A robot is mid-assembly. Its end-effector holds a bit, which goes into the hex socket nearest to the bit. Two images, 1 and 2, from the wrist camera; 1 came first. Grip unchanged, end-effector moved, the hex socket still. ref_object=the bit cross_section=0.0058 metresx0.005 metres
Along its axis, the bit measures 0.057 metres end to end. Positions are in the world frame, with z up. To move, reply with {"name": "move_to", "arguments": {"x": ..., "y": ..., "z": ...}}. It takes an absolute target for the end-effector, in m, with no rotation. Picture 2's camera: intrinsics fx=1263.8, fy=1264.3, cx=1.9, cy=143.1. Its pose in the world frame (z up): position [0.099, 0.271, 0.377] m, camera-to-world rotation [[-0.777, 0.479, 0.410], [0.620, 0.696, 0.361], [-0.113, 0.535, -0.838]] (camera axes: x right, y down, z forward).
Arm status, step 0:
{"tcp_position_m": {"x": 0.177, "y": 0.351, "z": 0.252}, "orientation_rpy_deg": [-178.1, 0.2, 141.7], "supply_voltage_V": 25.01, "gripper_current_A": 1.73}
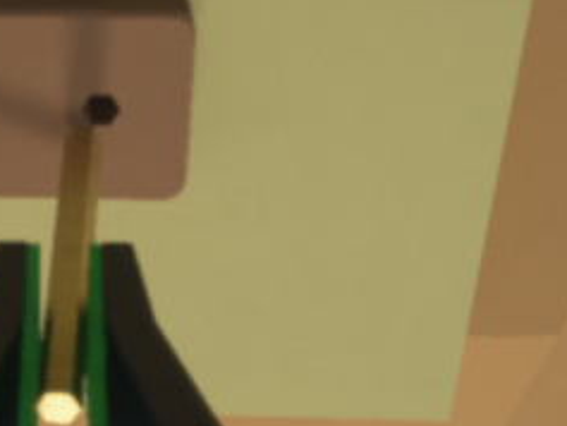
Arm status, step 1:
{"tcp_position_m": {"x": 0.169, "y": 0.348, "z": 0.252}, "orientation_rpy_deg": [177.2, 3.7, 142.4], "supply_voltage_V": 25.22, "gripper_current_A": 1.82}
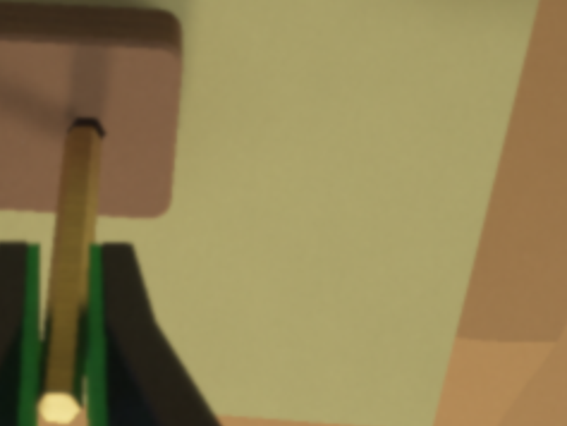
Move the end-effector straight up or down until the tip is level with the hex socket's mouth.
{"name": "move_to", "arguments": {"x": 0.169, "y": 0.348, "z": 0.250}}

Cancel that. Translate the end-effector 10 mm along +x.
{"name": "move_to", "arguments": {"x": 0.179, "y": 0.348, "z": 0.252}}

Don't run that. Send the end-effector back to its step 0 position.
{"name": "move_to", "arguments": {"x": 0.177, "y": 0.351, "z": 0.252}}
